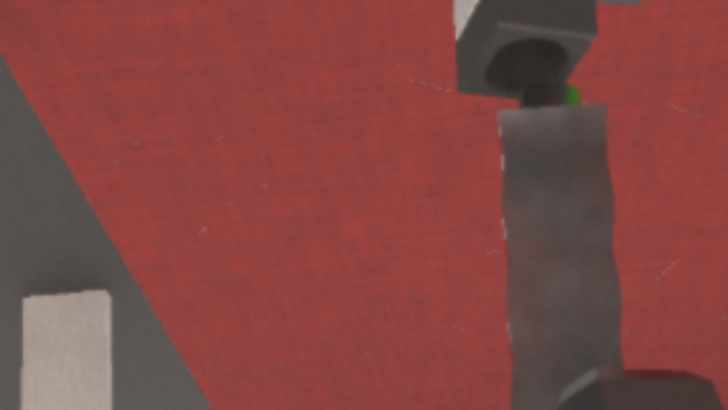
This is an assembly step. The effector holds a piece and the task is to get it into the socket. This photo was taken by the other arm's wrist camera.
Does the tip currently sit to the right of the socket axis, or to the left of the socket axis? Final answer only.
Right

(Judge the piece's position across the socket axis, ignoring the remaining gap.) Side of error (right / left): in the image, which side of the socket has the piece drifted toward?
Right

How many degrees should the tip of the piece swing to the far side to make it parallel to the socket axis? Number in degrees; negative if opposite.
0

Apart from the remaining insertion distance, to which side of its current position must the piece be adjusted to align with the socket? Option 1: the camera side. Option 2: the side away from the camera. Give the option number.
1

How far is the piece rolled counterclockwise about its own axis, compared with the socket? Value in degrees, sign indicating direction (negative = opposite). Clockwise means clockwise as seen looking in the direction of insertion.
20

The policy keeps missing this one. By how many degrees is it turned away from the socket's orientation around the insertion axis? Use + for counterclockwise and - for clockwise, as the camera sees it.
20°

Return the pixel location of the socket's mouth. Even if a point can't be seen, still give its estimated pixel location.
(525, 67)

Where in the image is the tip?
(550, 105)

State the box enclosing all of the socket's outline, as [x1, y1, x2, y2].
[486, 40, 566, 92]

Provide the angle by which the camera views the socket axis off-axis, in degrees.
59°

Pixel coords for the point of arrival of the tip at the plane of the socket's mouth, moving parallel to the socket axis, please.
(549, 83)

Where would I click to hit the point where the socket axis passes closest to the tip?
(526, 89)
